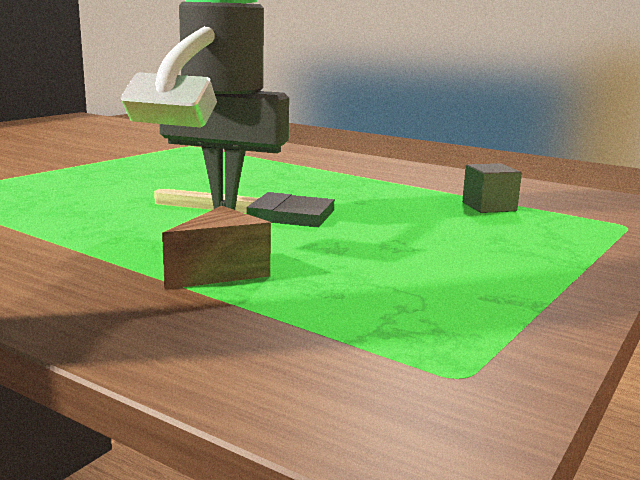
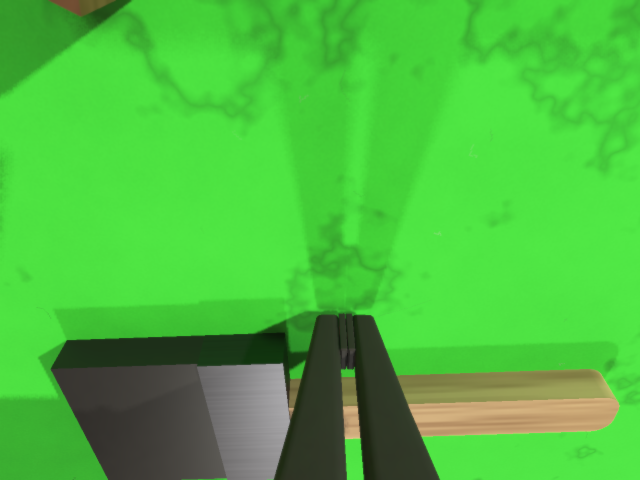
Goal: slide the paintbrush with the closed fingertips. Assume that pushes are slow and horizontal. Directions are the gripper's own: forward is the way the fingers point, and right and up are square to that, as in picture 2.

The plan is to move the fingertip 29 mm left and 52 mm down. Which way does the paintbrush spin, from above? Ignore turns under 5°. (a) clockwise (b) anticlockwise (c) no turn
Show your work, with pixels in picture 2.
The push goes from (344, 322) to (259, 426).
In picture 2, it goes mostly down.
The center of mass is at (278, 410). Projected to the push's height, it's at (279, 405).
The push's line passes through the center of mass.
Pushing down, through the center of mass, slides it with almost no turn.
Answer: c

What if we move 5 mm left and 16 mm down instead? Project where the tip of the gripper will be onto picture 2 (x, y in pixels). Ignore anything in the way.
(328, 358)

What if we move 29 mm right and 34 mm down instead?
(424, 394)
